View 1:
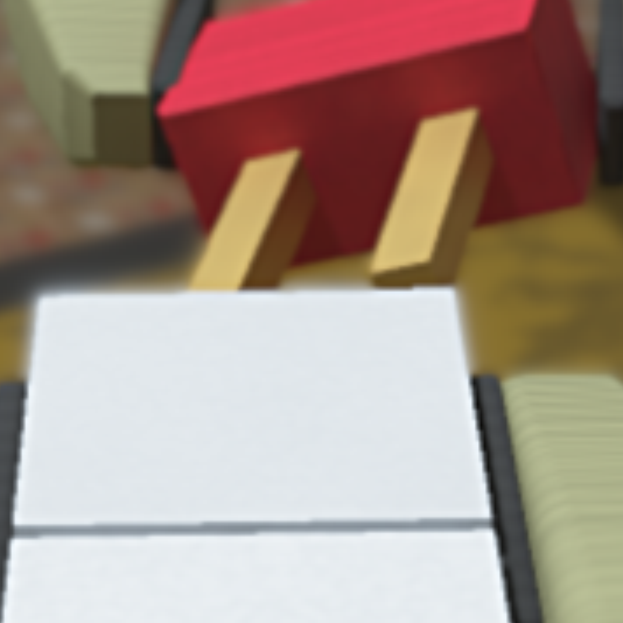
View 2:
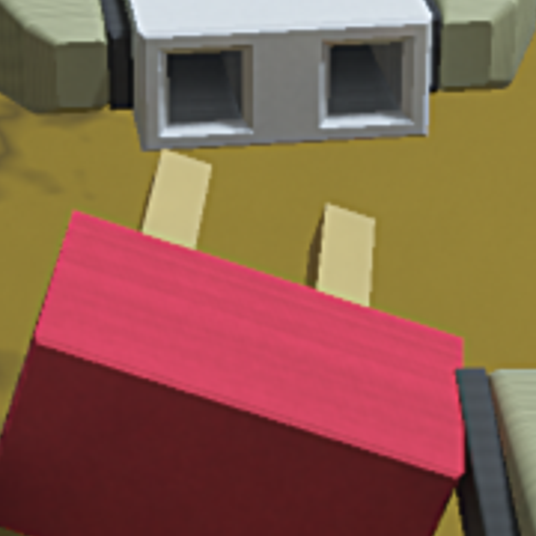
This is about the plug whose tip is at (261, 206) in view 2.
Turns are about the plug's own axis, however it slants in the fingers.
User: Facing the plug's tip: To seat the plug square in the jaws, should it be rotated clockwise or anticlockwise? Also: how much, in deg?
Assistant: Clockwise, 18.4 degrees
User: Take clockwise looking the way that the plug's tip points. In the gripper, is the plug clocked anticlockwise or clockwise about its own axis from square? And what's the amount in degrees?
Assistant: Clockwise, 18.4 degrees
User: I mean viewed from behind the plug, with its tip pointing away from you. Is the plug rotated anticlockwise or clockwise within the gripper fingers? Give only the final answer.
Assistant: Clockwise
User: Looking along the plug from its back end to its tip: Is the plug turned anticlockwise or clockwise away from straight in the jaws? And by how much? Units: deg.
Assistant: Clockwise, 18.4 degrees
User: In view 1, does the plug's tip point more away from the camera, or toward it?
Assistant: Toward
